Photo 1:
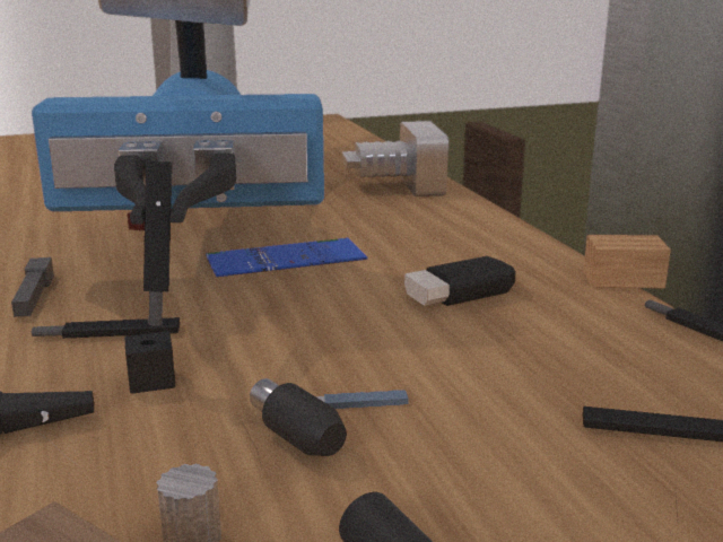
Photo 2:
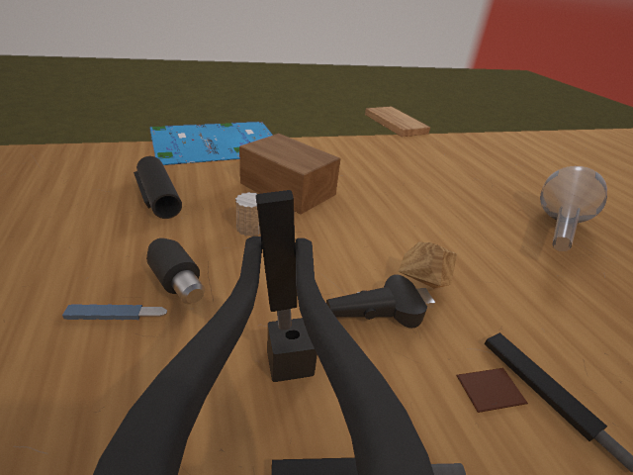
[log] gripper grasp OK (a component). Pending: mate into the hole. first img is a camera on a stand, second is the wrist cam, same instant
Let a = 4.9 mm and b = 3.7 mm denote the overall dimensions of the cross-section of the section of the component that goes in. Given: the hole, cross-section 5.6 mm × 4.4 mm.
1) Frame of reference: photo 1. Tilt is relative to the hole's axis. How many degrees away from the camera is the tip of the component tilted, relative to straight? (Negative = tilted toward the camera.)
-9.8°

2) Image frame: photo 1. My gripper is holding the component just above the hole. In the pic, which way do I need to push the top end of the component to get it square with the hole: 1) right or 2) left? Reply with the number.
2

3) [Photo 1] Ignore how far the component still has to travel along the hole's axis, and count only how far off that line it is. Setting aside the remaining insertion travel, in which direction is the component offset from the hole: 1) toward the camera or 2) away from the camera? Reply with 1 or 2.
2

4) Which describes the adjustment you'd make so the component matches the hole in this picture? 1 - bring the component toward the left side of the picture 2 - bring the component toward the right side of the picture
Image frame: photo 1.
1

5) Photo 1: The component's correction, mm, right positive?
-3.3 mm

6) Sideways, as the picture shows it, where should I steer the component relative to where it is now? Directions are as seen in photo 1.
Further left
